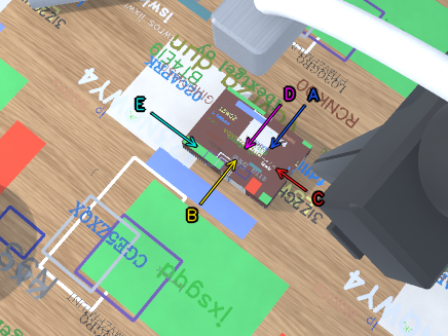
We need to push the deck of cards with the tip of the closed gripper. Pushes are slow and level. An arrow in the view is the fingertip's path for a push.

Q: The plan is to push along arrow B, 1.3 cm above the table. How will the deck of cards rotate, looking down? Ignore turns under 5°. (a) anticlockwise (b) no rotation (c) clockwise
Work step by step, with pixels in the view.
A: The push goes from (200, 203) to (235, 160).
In the view, it goes mostly up.
The center of mass is at (246, 147).
The push's line passes through the center of mass.
Pushing up, through the center of mass, slides it with almost no turn.
Answer: b
